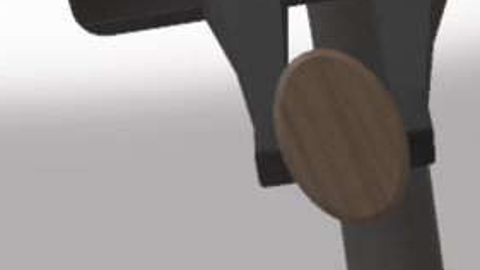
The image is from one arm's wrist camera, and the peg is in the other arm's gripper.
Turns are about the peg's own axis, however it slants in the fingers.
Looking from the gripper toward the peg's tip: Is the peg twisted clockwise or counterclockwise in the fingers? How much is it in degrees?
17.4° clockwise
